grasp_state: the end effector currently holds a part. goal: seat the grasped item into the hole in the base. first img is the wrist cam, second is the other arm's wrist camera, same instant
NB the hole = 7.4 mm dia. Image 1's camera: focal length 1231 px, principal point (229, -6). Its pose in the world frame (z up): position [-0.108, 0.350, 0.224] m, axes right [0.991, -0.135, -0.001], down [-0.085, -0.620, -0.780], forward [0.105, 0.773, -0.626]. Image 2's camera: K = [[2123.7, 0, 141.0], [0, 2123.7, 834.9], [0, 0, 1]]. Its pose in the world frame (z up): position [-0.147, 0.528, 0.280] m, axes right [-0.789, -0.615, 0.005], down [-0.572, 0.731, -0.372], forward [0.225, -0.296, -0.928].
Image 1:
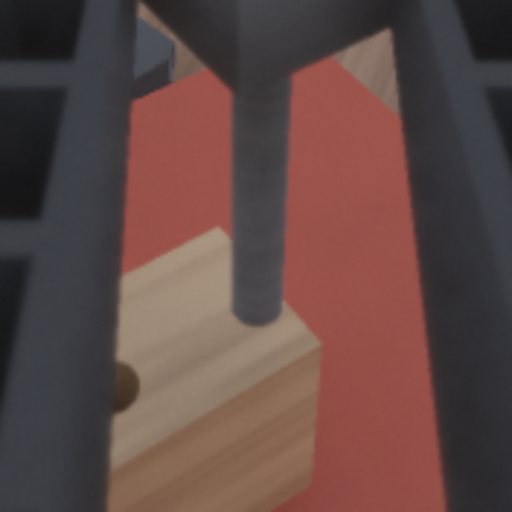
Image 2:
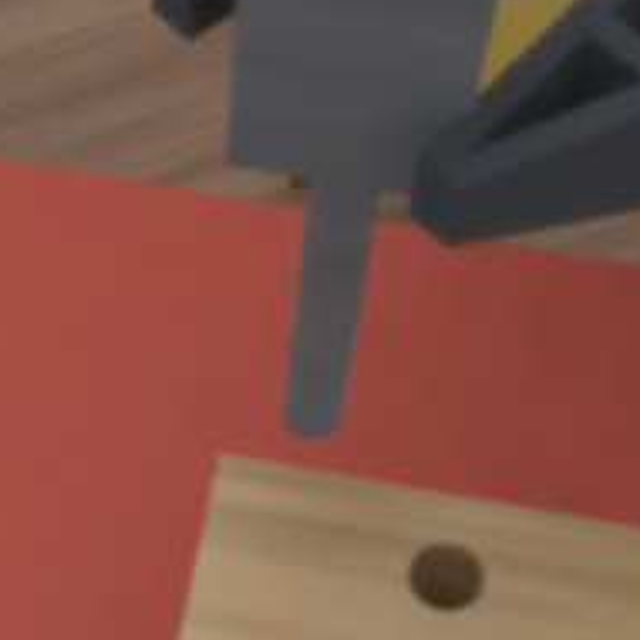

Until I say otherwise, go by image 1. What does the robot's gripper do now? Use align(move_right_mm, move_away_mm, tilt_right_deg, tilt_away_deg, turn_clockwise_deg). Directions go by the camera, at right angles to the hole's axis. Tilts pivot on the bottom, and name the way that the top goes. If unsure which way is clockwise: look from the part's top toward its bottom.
align(-16.9, -1.2, 0, 0, 0)
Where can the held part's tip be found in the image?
(256, 305)
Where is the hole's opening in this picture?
(107, 387)
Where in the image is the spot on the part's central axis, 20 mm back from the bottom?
(259, 180)
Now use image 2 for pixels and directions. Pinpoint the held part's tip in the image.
(312, 414)
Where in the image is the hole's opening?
(446, 577)
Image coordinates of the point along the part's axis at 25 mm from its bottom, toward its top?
(337, 242)
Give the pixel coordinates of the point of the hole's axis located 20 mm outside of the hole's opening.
(478, 465)
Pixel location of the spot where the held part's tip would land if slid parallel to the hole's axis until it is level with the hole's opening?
(302, 482)
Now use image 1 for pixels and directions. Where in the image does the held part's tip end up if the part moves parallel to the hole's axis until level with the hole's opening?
(255, 369)
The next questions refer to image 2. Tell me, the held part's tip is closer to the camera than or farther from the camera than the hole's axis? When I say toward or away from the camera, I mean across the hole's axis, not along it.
Farther
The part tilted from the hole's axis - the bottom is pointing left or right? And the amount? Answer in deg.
0°
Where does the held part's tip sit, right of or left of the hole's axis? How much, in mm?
15.4 mm left
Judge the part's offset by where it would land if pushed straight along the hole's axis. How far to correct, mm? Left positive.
-15.4 mm
